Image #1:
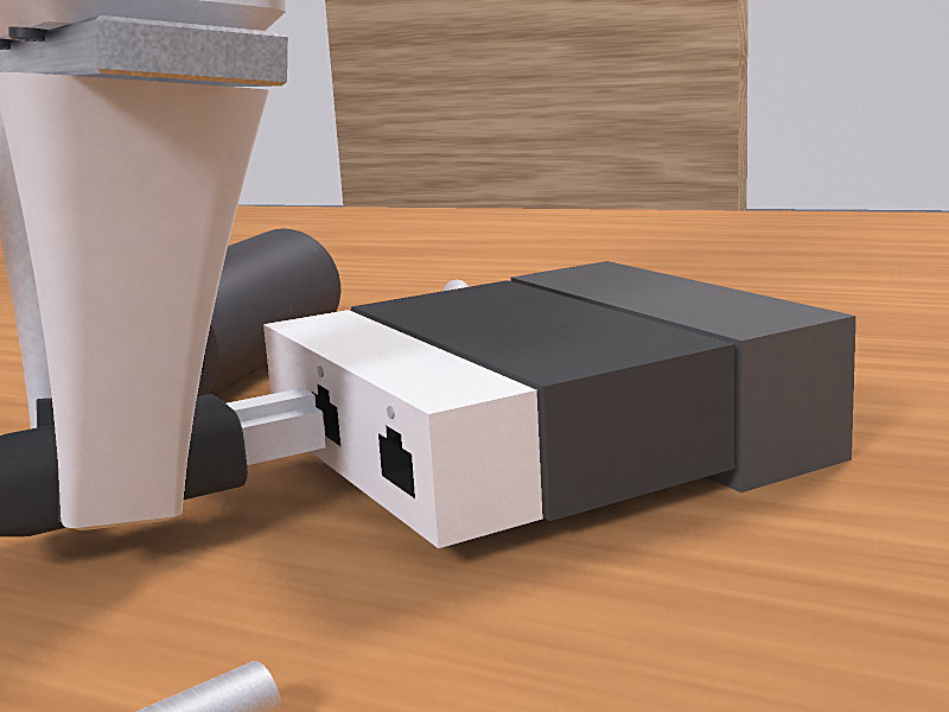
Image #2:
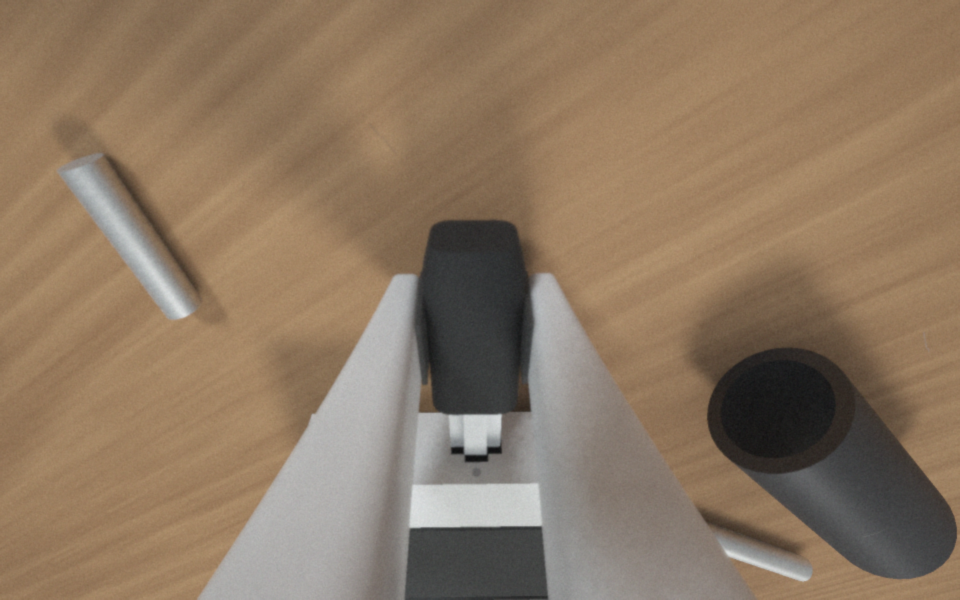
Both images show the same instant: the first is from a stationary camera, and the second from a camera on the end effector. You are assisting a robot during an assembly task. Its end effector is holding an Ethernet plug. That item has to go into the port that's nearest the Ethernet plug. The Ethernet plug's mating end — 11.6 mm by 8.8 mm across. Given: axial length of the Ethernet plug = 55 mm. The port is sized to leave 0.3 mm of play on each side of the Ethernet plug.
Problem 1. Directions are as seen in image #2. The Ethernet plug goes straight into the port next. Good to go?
Yes. It's lined up and straight, so push it straight in.
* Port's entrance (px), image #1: [326, 418]
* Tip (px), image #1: [312, 420]
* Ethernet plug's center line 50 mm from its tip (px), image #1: [11, 485]
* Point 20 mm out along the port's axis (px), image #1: [215, 442]
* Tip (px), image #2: [475, 435]
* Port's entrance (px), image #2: [476, 441]
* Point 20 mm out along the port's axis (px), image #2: [476, 384]
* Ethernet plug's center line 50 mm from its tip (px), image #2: [473, 260]
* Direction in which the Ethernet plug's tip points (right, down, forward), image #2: [0.00, 0.80, 0.60]
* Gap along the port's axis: 2.6 mm
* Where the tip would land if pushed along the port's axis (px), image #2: [475, 442]
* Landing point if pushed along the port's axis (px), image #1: [326, 417]
